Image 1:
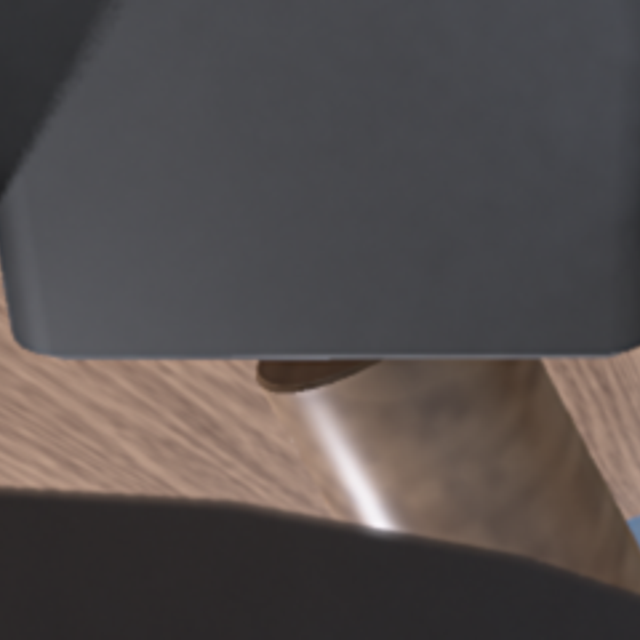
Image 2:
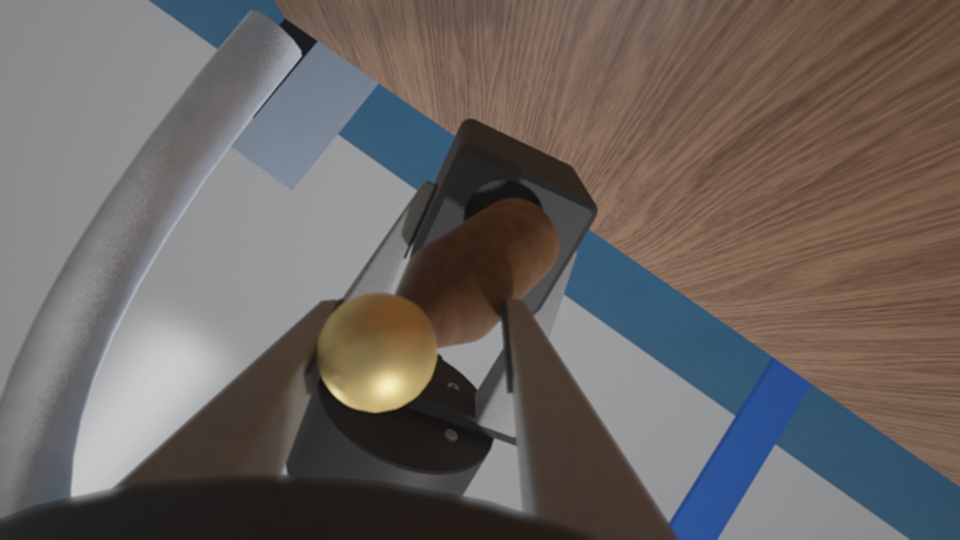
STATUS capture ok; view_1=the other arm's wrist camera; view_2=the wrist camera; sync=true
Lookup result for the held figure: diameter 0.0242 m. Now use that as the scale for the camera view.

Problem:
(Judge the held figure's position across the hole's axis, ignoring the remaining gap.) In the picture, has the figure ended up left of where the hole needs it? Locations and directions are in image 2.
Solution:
No
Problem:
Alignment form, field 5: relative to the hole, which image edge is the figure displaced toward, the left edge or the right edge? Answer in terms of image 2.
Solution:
Right edge
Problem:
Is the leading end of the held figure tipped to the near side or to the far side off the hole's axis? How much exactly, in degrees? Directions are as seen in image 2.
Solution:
far side, 5.8°
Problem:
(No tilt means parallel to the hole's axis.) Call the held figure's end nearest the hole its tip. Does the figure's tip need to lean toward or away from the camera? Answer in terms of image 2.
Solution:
It needs to lean toward the camera.
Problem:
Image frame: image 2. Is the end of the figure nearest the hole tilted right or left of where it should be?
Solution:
right
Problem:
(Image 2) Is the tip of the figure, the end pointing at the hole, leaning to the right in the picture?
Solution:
Yes
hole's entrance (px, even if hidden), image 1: [390, 165]
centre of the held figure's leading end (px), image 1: [367, 306]
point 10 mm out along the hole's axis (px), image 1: [394, 258]
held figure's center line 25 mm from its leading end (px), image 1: [486, 523]
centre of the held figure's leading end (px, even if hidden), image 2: [518, 239]
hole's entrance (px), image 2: [503, 219]
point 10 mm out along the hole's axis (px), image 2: [505, 231]
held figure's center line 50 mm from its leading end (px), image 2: [414, 322]
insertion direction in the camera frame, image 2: [-0.01, -0.44, 0.90]
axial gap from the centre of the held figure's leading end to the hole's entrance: 16.5 mm
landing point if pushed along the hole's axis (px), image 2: [514, 218]
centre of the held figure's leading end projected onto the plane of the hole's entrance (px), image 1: [360, 155]
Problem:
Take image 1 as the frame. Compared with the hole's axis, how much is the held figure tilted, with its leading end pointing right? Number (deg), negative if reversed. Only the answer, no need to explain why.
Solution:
-24.7
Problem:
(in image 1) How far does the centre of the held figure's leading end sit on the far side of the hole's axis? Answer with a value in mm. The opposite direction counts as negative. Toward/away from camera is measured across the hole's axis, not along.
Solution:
1.9
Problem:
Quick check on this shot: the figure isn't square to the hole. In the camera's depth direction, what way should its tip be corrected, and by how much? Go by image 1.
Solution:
Toward the camera, 15.6°
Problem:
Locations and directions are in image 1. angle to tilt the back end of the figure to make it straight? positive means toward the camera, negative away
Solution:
-15.6°
